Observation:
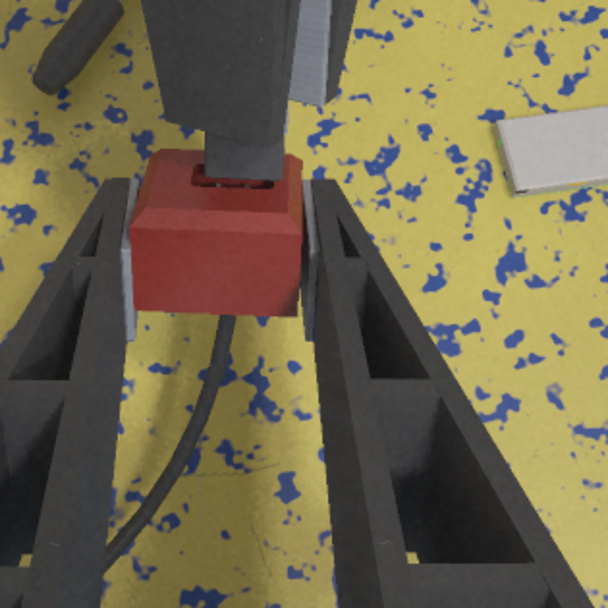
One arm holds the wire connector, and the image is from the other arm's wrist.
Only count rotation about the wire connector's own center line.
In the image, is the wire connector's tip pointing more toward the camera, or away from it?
Away
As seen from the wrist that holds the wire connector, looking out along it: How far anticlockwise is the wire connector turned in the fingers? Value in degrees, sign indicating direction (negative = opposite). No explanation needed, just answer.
+25
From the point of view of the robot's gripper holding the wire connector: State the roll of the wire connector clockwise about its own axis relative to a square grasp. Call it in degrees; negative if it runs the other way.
-25
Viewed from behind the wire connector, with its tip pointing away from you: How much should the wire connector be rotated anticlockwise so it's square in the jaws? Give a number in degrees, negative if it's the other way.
-25
